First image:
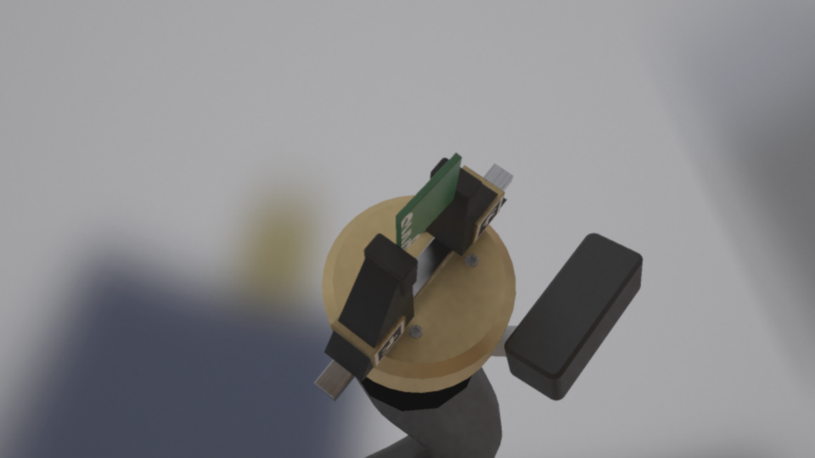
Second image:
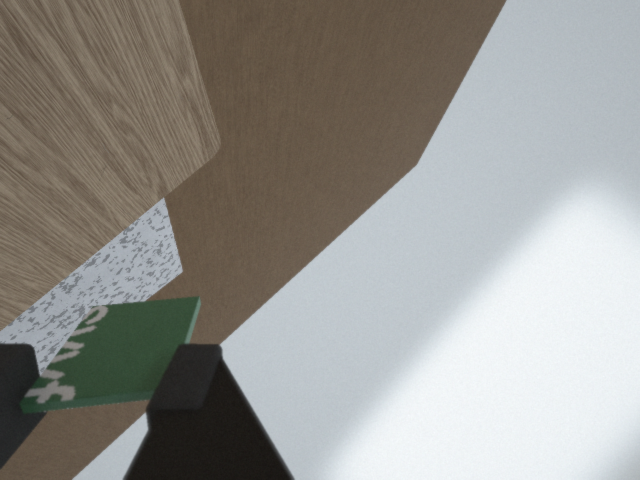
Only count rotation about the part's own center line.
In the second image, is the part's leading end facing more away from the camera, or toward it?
away

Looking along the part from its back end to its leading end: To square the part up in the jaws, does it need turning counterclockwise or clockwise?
clockwise
